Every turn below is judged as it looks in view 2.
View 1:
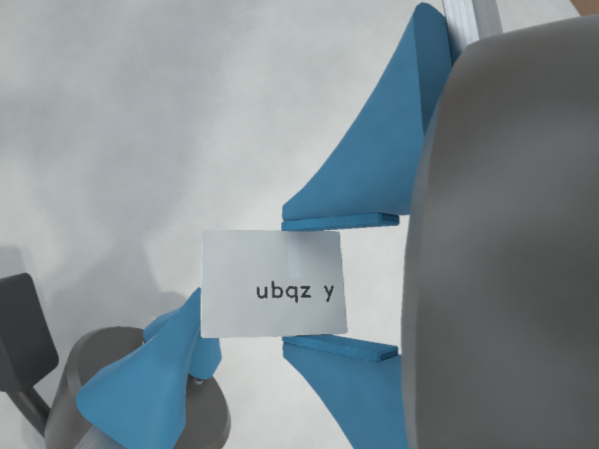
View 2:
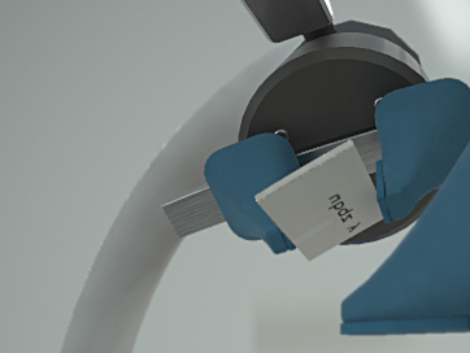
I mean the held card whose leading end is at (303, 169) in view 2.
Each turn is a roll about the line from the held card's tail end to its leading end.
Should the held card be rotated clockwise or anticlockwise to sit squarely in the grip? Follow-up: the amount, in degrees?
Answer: 17 degrees clockwise

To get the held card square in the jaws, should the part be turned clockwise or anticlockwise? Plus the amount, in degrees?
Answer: 17 degrees clockwise
